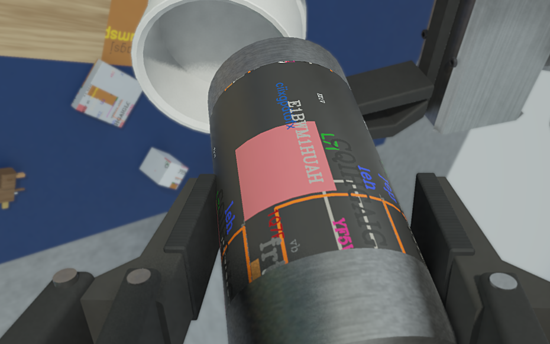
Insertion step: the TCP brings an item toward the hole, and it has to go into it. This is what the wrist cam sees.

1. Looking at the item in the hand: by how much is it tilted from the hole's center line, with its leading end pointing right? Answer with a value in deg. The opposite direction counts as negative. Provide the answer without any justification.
-12
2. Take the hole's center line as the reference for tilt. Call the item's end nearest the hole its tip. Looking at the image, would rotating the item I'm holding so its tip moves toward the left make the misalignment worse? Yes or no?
Yes
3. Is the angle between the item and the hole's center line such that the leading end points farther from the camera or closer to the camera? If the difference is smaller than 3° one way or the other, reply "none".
none
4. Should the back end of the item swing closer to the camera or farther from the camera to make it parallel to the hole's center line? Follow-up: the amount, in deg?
farther, 2°
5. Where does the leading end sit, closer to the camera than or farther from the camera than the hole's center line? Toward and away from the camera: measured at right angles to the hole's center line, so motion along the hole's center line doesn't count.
closer
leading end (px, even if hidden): (276, 96)
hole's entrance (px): (216, 73)
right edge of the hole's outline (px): (289, 86)
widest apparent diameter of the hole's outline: 152 px
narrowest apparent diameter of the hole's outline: 122 px
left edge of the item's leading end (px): (213, 92)
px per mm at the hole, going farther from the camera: 2.1
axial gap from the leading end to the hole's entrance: 13.2 mm
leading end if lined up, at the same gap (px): (211, 94)
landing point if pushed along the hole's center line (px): (278, 74)
